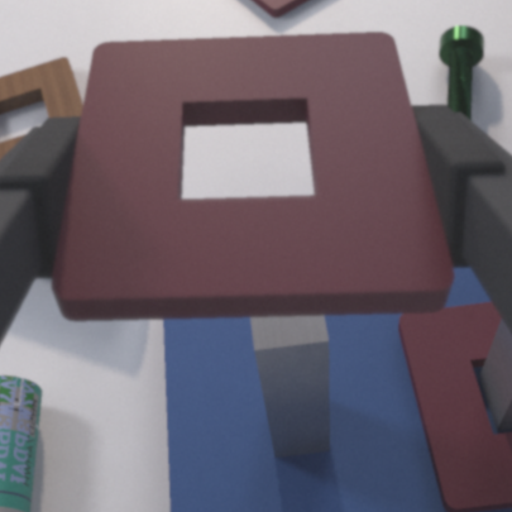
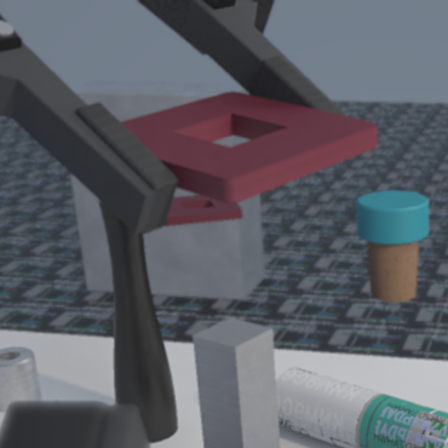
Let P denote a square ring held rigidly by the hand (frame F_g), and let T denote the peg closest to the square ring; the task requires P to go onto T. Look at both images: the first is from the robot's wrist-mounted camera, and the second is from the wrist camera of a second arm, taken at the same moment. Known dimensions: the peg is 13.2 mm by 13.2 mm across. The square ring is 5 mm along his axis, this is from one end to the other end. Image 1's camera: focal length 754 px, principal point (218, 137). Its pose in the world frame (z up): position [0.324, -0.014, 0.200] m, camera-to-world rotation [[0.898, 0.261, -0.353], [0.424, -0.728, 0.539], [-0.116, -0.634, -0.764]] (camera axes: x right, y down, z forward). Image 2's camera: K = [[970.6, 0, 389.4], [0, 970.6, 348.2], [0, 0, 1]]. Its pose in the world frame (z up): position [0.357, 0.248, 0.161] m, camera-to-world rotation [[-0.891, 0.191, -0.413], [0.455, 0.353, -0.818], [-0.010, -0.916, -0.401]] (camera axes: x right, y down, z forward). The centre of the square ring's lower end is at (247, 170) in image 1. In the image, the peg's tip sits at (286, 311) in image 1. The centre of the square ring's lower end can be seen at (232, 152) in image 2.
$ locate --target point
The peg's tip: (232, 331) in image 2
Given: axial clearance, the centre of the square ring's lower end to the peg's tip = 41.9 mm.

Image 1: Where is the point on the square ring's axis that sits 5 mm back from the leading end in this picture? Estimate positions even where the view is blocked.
(246, 146)
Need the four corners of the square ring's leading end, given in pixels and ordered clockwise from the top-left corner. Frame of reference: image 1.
(99, 66), (388, 56), (450, 313), (57, 323)
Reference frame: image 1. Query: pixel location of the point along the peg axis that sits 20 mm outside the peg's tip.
(280, 254)
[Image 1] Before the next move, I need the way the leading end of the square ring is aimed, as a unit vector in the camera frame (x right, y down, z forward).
[0.05, 0.69, 0.72]
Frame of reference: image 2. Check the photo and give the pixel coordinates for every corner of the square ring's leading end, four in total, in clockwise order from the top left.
(78, 158), (233, 111), (381, 146), (231, 205)
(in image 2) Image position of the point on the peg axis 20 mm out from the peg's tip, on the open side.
(226, 250)
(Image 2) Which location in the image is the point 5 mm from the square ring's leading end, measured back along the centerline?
(230, 130)
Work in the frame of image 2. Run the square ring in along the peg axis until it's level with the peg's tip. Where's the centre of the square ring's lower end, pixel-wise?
(245, 328)
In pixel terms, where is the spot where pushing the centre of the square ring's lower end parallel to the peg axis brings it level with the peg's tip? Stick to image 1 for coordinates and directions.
(267, 308)
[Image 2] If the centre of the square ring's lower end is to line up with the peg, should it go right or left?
left
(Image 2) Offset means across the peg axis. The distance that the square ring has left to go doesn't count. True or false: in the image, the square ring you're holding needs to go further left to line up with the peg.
True
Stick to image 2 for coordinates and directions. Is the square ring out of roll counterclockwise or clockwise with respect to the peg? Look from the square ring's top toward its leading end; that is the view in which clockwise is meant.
clockwise
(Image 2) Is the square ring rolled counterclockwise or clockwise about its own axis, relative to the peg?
clockwise
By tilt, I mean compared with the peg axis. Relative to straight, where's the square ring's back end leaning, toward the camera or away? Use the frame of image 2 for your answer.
It's leaning toward the camera.
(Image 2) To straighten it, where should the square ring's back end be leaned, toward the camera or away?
It should be leaned away from the camera.
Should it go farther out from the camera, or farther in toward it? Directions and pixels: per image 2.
Farther in toward the camera, 1.7 mm.
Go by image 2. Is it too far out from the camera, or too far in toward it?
Too far out from the camera, 1.7 mm.
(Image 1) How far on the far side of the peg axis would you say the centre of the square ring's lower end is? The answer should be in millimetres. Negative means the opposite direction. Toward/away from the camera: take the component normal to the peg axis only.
1.0
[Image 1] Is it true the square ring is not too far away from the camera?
No
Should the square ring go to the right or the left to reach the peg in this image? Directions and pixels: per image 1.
The right
